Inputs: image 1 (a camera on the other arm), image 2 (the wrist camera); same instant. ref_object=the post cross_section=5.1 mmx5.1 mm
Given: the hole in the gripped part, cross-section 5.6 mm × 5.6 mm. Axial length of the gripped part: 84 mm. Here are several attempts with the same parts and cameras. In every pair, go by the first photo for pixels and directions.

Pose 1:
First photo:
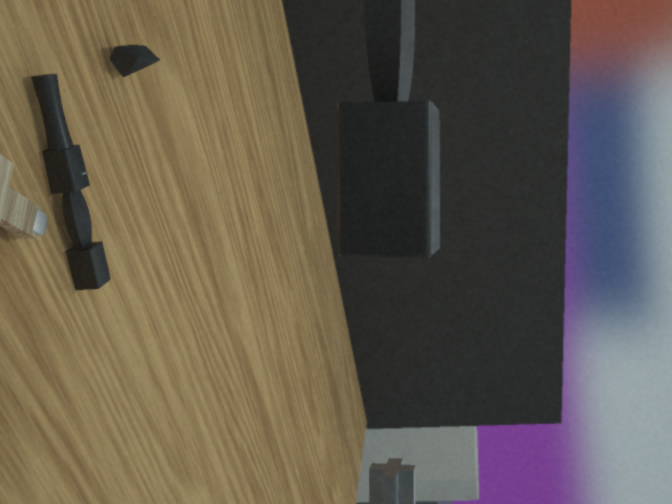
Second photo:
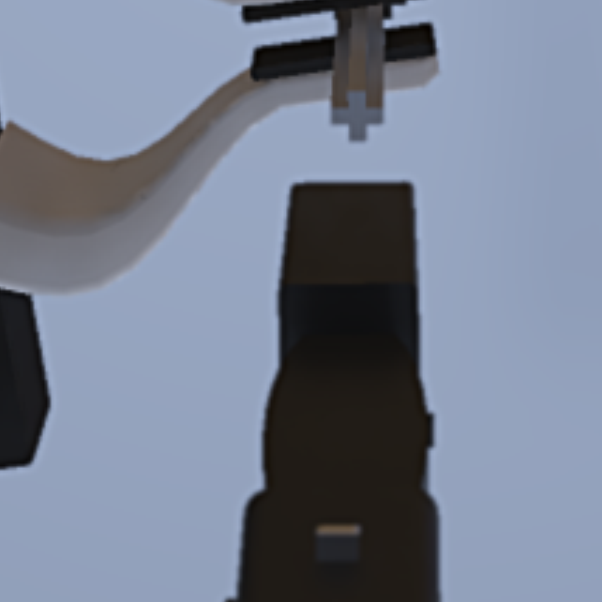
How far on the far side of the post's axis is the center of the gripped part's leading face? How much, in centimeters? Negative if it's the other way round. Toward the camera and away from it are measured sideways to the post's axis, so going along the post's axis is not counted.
0.00
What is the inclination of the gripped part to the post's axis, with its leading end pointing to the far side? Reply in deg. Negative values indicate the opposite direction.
0
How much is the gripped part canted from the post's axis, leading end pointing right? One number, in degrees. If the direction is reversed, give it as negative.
0
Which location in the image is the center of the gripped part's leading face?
[391, 253]
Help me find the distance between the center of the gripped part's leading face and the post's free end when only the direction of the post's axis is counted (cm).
2.46 cm

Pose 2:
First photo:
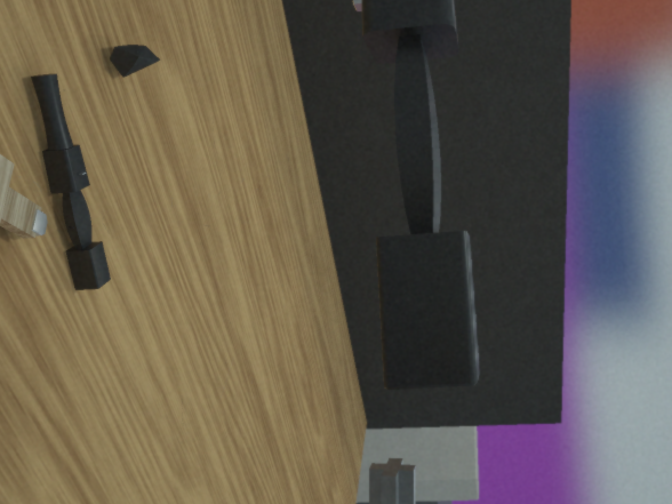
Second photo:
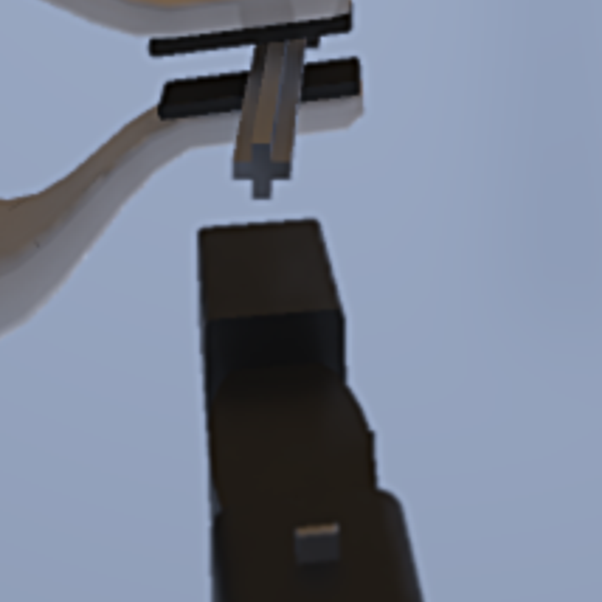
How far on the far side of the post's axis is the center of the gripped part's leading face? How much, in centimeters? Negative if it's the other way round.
-0.01
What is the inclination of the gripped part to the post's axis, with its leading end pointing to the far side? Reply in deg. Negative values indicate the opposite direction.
-9
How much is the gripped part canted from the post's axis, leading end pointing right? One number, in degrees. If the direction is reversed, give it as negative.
3
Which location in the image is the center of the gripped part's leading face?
[434, 381]
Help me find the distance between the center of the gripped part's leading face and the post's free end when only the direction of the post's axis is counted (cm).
0.98 cm

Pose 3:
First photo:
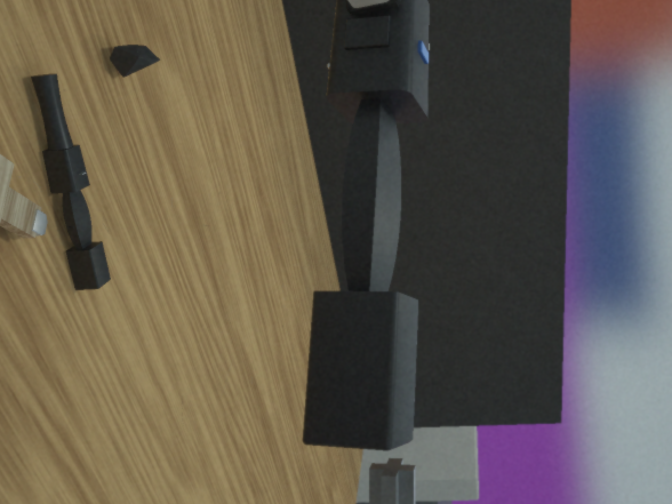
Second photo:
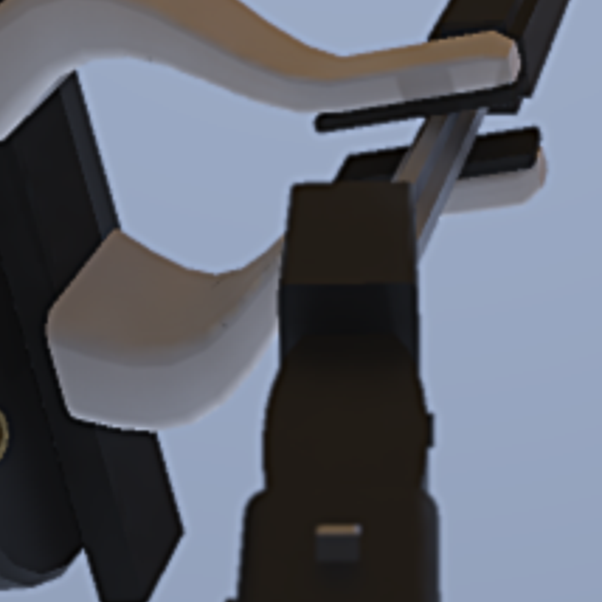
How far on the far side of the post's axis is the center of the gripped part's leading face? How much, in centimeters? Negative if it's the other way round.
-0.08
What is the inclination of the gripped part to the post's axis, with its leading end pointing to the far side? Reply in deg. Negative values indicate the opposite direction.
-14
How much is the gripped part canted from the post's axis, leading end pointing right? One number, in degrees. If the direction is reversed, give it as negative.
-3
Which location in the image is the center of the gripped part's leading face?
[359, 443]
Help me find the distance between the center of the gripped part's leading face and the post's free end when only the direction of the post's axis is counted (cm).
0.31 cm

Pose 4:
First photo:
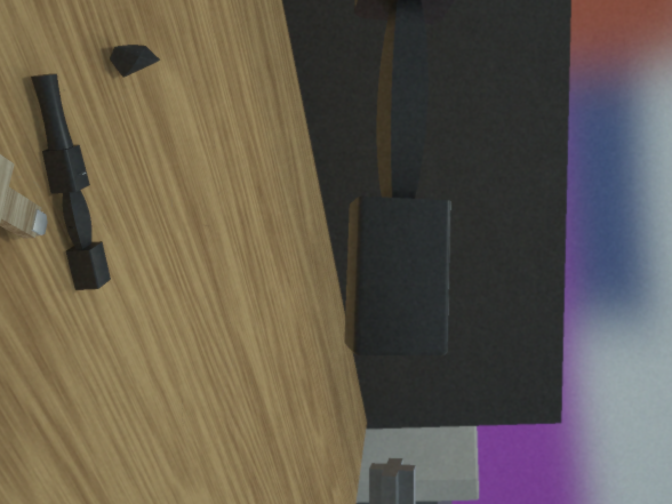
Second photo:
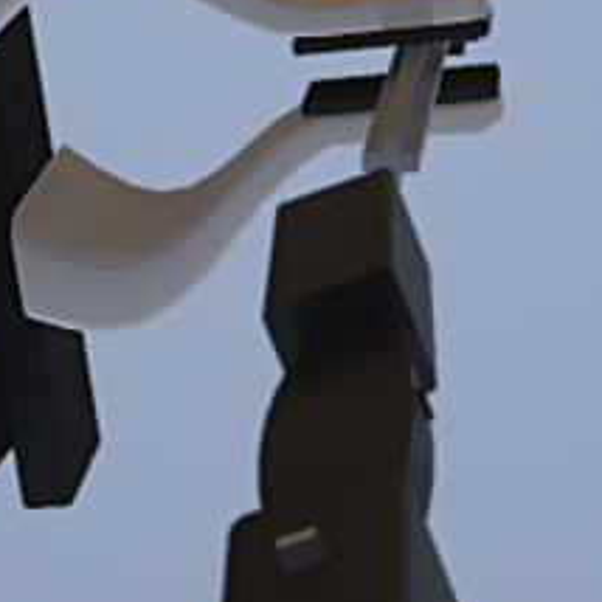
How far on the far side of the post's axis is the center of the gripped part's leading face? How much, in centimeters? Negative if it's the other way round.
-0.15
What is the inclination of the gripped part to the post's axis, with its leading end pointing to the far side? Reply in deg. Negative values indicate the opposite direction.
-7
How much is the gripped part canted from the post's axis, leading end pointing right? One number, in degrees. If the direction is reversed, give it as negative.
-2
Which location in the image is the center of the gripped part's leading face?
[393, 350]
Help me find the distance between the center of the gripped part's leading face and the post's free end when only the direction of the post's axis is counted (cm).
1.39 cm
